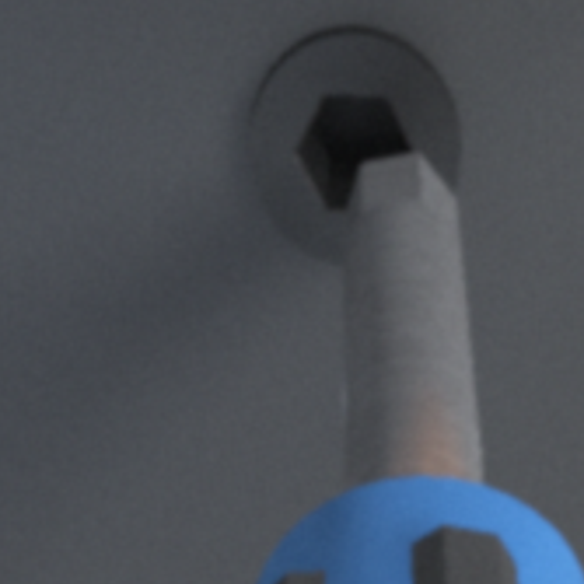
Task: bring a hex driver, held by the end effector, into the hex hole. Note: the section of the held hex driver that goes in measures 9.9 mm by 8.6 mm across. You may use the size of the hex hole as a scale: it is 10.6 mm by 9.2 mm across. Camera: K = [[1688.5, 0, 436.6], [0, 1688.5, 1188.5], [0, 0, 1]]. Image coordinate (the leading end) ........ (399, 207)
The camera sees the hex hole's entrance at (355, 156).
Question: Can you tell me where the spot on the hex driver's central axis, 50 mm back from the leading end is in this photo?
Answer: (416, 538)
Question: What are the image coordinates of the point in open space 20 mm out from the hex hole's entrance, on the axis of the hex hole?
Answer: (354, 253)
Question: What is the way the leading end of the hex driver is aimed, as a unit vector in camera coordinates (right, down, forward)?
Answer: [-0.04, -0.80, 0.60]
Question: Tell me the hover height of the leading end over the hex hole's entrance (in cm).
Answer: 1.1 cm
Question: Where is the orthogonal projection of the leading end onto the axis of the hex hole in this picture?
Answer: (354, 205)
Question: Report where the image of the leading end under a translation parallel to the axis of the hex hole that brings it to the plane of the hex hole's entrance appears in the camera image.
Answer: (397, 158)
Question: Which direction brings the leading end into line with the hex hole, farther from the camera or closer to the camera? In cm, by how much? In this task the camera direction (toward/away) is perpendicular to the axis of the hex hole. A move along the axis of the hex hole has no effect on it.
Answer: 0.0 cm
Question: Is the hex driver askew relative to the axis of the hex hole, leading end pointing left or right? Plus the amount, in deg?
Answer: left, 1°
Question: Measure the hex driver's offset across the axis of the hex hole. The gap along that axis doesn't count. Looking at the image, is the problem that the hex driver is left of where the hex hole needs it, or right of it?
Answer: It's right of it.
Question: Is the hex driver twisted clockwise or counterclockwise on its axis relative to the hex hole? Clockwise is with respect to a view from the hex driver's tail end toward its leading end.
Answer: counterclockwise
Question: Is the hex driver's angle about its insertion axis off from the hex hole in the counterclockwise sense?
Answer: Yes.
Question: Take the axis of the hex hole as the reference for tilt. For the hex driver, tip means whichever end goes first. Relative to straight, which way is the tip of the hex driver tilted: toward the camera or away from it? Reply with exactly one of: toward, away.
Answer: toward
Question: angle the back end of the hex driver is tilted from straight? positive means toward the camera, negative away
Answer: -2°
